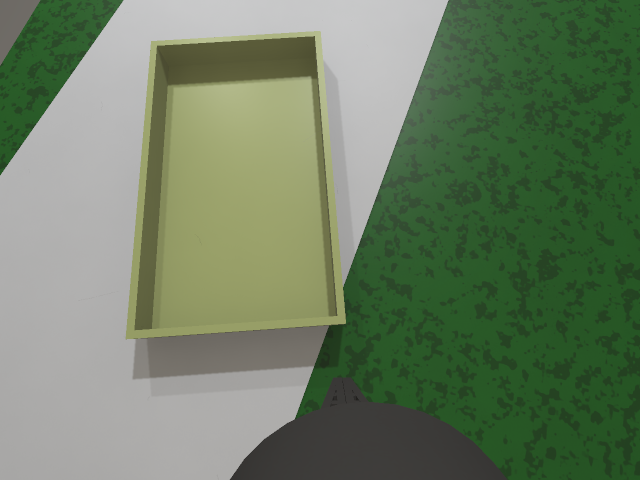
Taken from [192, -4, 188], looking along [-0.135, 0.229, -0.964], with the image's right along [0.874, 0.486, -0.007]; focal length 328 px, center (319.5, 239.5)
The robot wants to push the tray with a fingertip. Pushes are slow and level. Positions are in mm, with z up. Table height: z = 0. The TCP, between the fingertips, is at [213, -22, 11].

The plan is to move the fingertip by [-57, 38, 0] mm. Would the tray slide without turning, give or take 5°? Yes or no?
Yes

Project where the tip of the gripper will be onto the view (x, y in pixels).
[283, 265]

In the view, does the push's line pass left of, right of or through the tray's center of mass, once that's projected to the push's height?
Through it

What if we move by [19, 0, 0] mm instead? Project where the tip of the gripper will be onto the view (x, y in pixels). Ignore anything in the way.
[375, 404]
